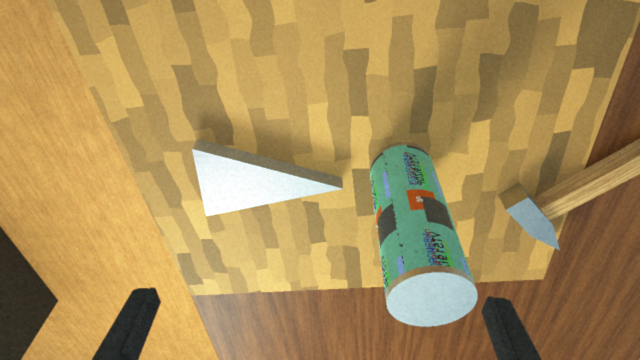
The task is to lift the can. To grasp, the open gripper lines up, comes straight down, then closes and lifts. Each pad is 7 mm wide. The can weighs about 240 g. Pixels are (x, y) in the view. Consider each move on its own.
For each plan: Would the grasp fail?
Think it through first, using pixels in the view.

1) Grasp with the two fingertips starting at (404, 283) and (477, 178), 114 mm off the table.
Way in: a finger hits the can at (413, 310).
Answer: Yes.

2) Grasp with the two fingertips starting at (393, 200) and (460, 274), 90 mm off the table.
Way in: clear.
The fingers overlap it by 44 mm from their tips.
Width at the pads: 51 mm
Once gripped, the pads press on it about 15° from head-on.
Weight: about 240 g
Center of mass: (413, 222), 9 mm horizontally from the middle of where it's gripped
The pads can hold that.
Answer: No.
